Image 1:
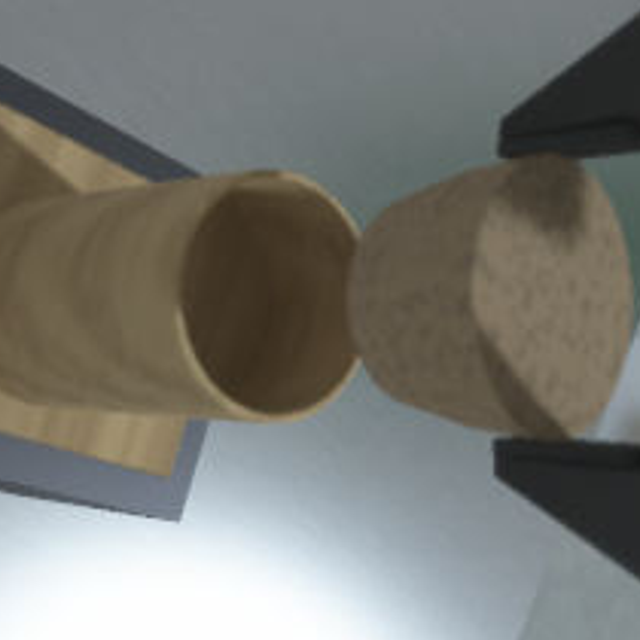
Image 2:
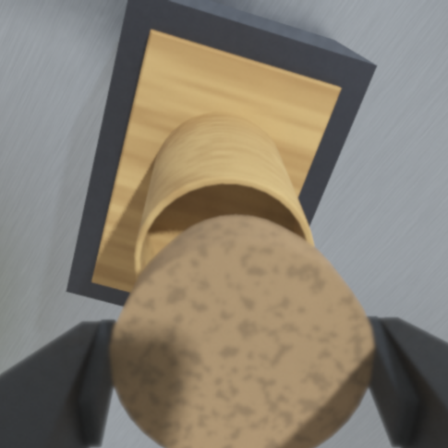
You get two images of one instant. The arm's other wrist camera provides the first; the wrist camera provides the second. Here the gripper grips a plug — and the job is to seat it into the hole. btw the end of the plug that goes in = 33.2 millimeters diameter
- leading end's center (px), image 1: (422, 301)
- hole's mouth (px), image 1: (283, 296)
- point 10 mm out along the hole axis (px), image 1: (331, 294)
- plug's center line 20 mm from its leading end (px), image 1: (546, 297)
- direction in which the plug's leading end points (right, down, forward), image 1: [-0.83, 0.02, 0.55]
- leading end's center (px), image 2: (233, 296)
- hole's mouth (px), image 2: (223, 265)
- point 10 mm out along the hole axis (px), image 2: (225, 288)
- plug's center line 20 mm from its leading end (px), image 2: (238, 358)
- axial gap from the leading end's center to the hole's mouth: 22.3 mm
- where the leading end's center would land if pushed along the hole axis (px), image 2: (228, 243)
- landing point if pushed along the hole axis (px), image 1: (309, 304)
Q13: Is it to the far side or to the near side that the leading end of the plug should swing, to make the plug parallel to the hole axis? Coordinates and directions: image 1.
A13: far side
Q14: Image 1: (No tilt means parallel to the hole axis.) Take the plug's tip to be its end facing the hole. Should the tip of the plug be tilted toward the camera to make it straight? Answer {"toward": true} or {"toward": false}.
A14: {"toward": false}
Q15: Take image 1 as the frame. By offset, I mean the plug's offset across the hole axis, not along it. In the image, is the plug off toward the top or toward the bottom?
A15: Bottom
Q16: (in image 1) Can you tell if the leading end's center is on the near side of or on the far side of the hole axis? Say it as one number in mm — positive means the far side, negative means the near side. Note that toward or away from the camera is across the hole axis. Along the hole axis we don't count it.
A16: 4.7
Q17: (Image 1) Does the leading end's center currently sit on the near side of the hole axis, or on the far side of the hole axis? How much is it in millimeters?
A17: far side, 4.7 mm
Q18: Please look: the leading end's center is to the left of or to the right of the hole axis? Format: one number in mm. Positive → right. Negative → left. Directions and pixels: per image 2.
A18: 1.3
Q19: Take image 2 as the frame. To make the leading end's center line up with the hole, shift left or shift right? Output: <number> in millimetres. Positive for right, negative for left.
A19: -1.3
